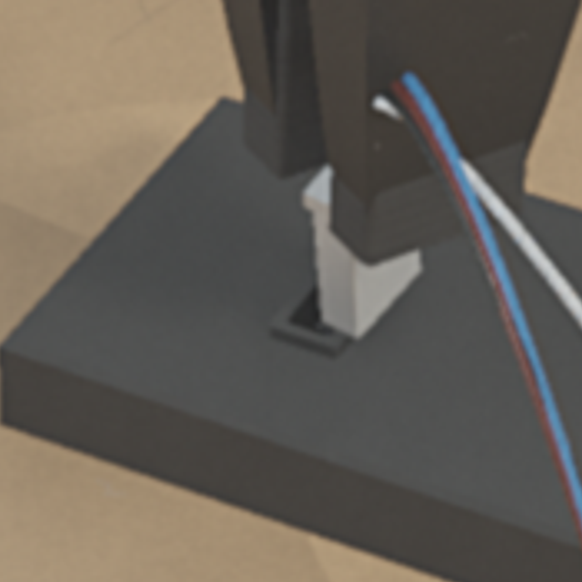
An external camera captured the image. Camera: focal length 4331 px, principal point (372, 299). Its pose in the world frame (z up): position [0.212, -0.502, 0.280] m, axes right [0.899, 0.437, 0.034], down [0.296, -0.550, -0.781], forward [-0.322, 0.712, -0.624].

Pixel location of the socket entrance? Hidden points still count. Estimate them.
(334, 297)
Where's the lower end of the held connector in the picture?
(371, 296)
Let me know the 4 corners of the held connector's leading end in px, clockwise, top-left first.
(384, 252), (421, 270), (358, 340), (320, 321)
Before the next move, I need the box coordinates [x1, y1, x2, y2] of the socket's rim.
[284, 258, 382, 337]
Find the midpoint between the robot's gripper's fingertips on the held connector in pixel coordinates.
(382, 178)
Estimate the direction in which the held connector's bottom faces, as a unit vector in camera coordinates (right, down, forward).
[0.04, 0.66, 0.75]
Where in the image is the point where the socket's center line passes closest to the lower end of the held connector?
(334, 288)
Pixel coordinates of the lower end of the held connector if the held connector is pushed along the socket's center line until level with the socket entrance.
(371, 305)
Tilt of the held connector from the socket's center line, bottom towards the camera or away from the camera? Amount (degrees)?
9.8° away
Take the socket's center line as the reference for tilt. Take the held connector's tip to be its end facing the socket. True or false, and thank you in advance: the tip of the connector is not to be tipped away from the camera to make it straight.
True
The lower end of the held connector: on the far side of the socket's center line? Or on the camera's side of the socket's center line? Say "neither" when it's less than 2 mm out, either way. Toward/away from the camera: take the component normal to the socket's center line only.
neither
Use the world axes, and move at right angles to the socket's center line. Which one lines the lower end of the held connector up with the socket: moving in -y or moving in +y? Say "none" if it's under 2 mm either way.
none
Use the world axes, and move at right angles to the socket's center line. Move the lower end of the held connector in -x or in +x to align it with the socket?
-x
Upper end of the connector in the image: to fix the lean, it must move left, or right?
right
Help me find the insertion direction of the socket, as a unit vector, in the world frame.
[0.00, 0.00, -1.00]
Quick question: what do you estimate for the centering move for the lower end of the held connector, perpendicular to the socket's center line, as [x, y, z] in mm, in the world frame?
[-3.8, -0.7, 0.0]
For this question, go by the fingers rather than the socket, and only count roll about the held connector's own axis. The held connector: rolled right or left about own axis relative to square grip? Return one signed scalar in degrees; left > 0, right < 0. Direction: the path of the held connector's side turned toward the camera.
-22.4
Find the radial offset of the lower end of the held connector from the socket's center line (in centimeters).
0.4
